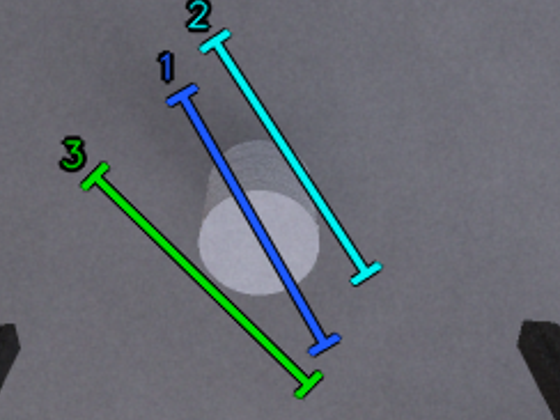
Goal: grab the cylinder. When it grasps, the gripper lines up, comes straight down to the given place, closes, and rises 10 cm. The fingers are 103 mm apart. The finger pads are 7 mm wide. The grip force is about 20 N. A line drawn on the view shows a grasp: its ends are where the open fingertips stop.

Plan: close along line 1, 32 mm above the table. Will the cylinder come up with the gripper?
Yes.
